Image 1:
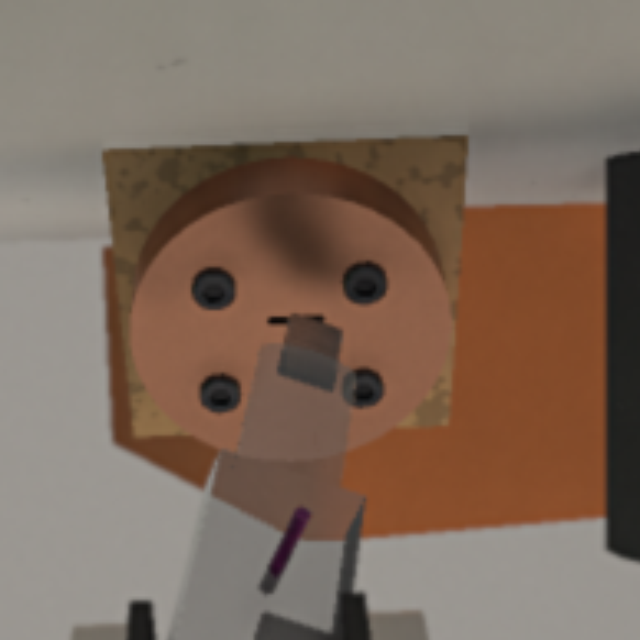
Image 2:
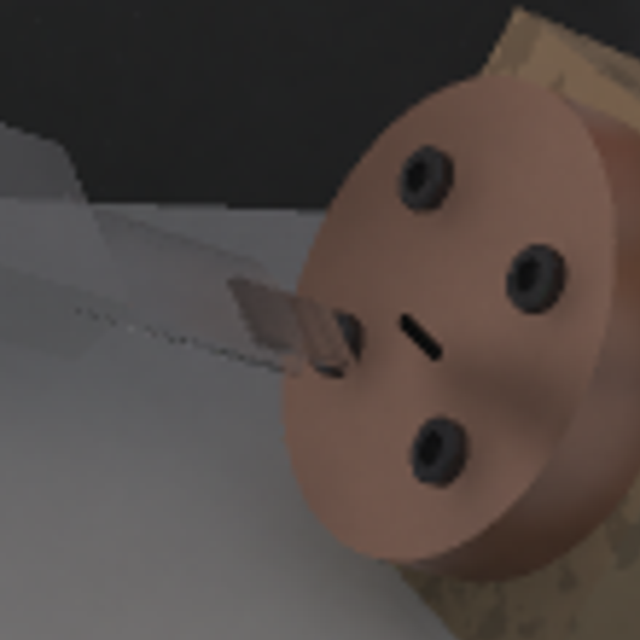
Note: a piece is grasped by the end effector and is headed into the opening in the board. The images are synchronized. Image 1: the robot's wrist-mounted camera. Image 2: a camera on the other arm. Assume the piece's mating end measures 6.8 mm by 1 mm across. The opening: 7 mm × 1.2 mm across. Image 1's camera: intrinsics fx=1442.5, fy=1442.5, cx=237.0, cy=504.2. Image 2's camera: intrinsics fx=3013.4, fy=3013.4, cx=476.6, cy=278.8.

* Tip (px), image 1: (316, 323)
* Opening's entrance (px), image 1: (296, 320)
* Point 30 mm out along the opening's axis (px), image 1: (306, 481)
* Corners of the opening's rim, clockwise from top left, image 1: (267, 316), (324, 314), (324, 323), (268, 325)
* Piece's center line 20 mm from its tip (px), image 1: (295, 436)
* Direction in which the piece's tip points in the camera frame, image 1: [0.15, -0.69, 0.71]
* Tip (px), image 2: (338, 339)
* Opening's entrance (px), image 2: (419, 337)
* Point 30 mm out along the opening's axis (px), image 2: (106, 232)
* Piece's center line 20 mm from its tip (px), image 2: (155, 279)
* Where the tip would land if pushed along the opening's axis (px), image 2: (389, 355)
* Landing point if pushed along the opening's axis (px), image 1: (314, 299)

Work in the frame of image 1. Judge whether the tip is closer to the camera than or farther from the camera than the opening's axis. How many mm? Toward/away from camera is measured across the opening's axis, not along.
2.8 mm closer

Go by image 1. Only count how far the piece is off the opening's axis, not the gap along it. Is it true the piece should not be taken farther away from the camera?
No

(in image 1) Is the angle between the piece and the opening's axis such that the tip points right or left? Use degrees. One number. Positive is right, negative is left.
9

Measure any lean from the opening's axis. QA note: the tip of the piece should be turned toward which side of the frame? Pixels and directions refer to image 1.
Left

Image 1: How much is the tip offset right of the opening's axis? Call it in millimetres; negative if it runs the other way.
2.3

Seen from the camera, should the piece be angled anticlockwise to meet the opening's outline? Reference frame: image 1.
Yes

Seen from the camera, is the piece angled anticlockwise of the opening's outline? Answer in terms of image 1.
No

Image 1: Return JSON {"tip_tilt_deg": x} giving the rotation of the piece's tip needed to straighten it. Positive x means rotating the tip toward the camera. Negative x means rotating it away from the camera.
{"tip_tilt_deg": -2}

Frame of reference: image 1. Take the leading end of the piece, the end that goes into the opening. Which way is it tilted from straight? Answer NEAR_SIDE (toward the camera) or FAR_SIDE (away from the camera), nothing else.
NEAR_SIDE
